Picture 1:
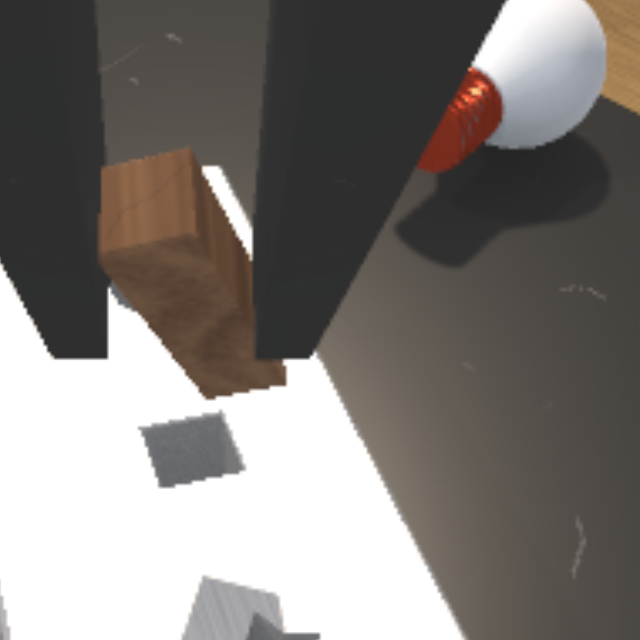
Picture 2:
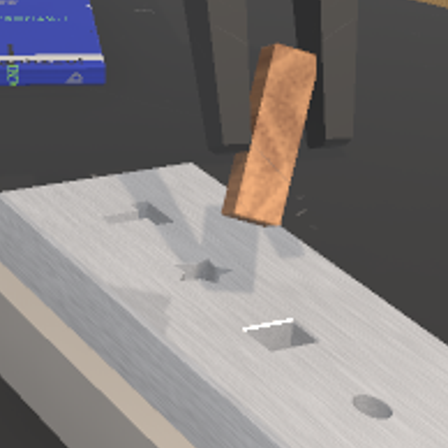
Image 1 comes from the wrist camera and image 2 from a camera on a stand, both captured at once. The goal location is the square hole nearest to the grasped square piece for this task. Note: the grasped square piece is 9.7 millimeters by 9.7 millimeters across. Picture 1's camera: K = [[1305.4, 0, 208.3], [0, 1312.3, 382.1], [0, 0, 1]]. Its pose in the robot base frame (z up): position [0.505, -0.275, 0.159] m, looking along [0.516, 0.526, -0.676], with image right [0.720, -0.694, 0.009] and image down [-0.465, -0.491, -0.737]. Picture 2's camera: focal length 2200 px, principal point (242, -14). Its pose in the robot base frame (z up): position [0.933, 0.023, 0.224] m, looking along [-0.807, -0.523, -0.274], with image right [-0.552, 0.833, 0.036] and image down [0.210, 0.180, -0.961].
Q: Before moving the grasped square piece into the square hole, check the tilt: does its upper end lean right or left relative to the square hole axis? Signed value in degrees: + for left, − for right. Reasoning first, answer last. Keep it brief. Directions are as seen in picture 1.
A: Tip at (243, 355)
30 mm back along its center line: (160, 228)
If it were straight, that would be at (251, 130)
The difference has a component of 89.2 px left
At about 10.2 px/mm, that's 89.2 / 10.2 = 8.7 mm
Its upper end leans asin(8.7 / 30) = 17° that way, so its tip points right
So: 17
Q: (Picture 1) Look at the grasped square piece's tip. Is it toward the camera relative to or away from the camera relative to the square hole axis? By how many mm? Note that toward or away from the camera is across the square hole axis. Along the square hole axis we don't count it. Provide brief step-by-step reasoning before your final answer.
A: Picture 1: tip at (243, 355), square hole at (192, 448)
Picture 2: tip at (249, 221), square hole at (281, 334)
Let g be the gap along the axis, d the offset away from picture 1's camera, and s the offset to the right in picture 1
s ≈ 6.1 mm
In picture 1 it looks 10.7 mm out along the axis: 0.7 g + 0.71 d - 0.02 s = 10.7
In picture 2 it looks 22.0 mm out along the axis: 0.91 g - 0.41 d - 0.1 s = 22.0
Solving: g = 22.0 mm, d = -6.4 mm
So: Toward, 6.4 mm
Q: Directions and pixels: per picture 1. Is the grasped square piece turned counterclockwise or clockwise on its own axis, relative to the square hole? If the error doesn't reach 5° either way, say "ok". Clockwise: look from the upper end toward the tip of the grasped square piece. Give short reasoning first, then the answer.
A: Across its tip, its midline runs from (203, 363) to (284, 347)
Matched to the square hole, that would run from (205, 373) to (281, 338)
So it's rolled about 15° clockwise
So: Clockwise
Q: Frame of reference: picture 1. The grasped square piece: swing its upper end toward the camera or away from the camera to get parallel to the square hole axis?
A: Away
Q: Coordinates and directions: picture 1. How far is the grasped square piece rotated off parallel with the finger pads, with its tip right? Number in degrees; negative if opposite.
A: 18
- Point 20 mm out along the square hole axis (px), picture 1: (192, 331)
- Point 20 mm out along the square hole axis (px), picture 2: (286, 241)
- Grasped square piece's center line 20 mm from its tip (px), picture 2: (273, 124)
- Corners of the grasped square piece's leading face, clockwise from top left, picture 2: (220, 215), (233, 214), (279, 226), (265, 227)
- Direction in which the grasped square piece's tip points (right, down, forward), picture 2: [-0.24, 0.95, -0.19]
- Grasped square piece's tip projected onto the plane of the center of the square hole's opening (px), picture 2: (245, 322)
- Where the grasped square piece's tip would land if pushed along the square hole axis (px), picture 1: (238, 486)
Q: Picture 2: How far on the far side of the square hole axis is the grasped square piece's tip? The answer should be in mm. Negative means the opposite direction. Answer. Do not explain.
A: 5.0
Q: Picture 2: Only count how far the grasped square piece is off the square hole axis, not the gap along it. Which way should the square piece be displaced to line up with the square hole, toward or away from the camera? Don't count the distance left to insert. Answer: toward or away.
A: toward
